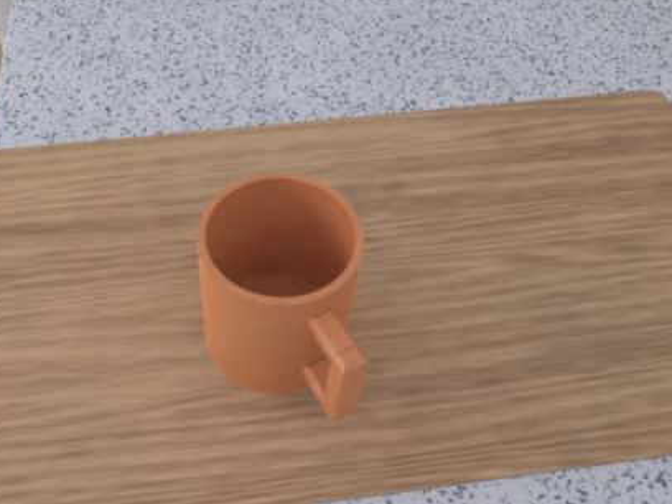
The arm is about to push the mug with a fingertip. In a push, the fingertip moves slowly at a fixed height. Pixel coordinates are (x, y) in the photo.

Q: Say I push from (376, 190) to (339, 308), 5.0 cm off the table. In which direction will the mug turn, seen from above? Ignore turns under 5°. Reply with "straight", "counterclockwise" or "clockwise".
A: clockwise

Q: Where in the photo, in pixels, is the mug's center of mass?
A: (283, 303)

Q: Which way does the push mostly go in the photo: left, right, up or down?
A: down
